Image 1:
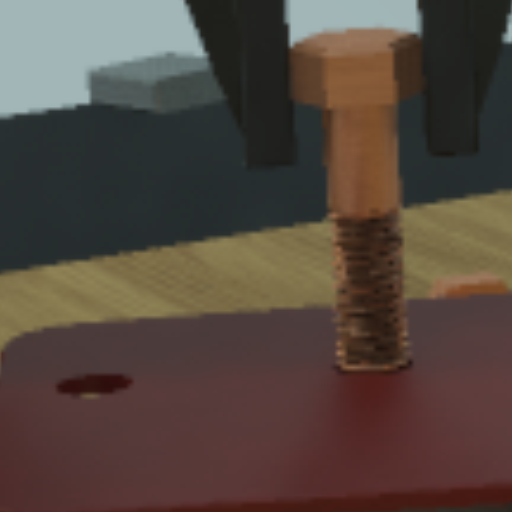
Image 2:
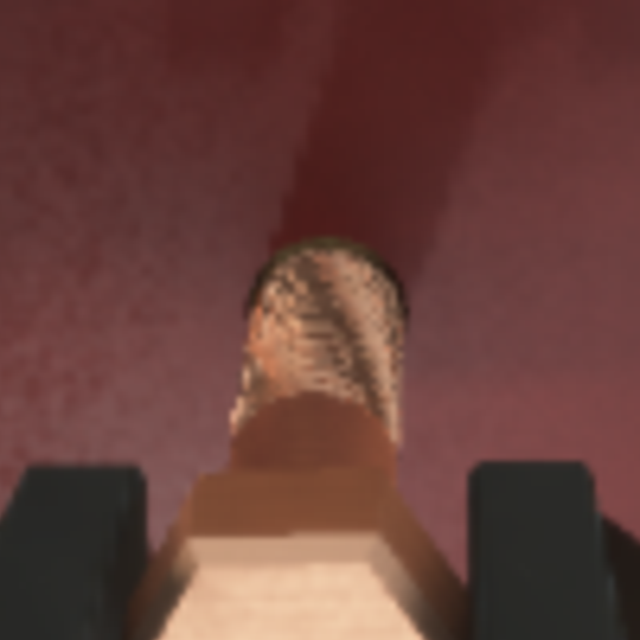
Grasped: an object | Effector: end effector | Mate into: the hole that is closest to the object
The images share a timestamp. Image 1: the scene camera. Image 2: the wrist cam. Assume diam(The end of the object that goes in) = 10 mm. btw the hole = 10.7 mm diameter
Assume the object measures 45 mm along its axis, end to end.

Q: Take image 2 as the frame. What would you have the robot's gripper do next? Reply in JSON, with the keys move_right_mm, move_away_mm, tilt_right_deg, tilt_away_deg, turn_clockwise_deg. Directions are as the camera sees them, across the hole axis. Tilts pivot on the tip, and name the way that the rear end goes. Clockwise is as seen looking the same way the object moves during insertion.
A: {"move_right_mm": -0.1, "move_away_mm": -0.1, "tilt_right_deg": 0, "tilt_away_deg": 0, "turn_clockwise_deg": 0}
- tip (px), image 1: (373, 364)
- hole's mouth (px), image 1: (373, 365)
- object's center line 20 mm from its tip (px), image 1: (365, 220)
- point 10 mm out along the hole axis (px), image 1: (369, 293)
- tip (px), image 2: (328, 315)
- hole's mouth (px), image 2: (327, 312)
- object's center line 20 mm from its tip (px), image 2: (314, 452)
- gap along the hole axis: 0 mm
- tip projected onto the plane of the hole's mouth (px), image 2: (328, 314)
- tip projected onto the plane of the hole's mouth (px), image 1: (374, 365)
